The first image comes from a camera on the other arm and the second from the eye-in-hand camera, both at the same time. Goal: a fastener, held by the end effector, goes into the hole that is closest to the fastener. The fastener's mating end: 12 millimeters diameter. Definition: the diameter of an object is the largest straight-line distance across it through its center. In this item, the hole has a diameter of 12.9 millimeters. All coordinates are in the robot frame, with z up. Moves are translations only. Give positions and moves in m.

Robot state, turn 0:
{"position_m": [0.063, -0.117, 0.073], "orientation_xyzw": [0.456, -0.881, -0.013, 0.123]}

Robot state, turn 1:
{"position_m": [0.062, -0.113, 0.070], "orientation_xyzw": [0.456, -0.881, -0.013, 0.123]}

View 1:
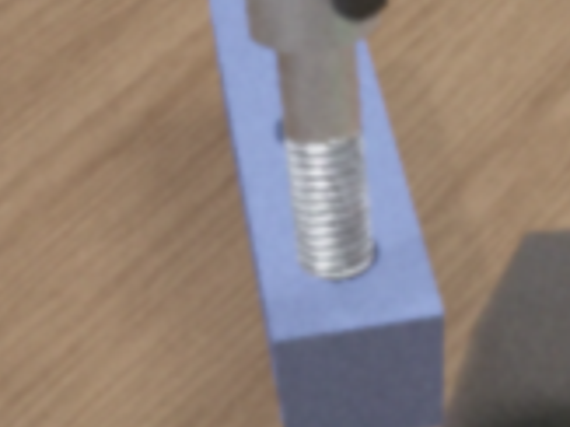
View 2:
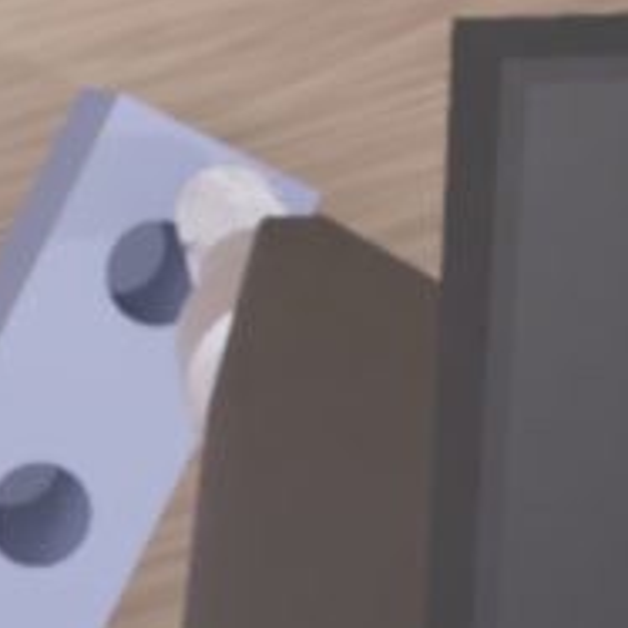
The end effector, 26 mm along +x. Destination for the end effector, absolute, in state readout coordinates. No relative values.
[0.088, -0.113, 0.070]
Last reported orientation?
[0.456, -0.881, -0.013, 0.123]
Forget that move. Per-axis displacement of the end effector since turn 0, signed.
[-0.001, 0.004, -0.003]
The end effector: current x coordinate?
0.062
